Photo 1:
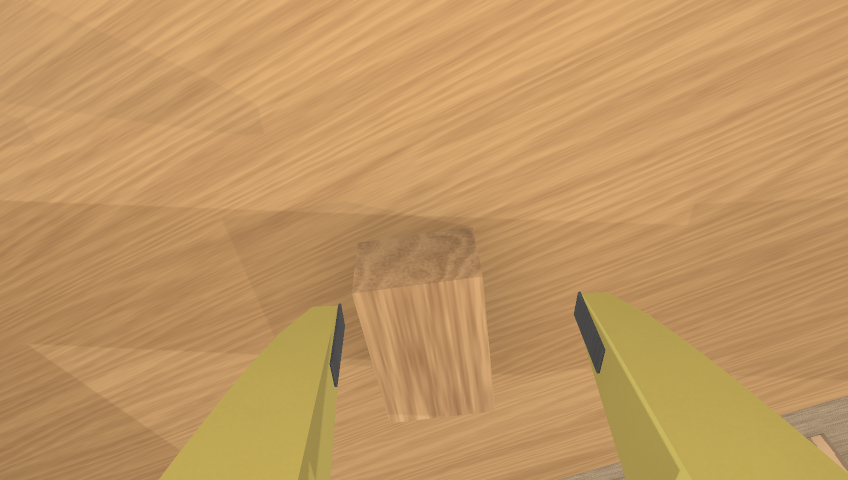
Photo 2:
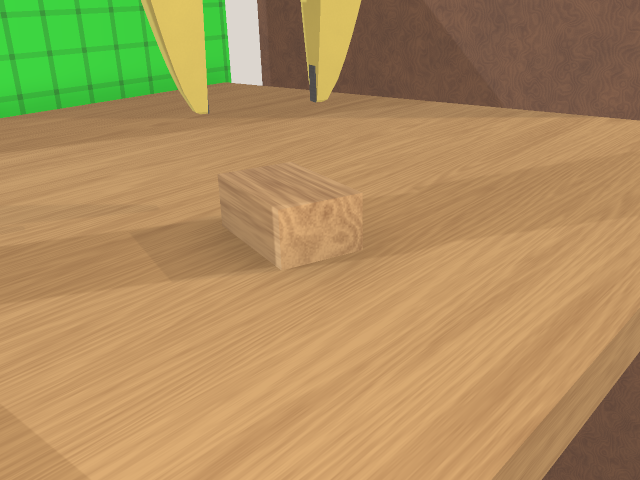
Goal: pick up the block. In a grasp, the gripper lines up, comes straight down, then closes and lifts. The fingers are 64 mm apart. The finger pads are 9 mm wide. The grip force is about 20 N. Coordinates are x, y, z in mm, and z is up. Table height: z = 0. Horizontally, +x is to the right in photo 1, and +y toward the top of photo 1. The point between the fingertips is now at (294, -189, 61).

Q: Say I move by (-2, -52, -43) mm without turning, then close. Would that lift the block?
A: Yes.
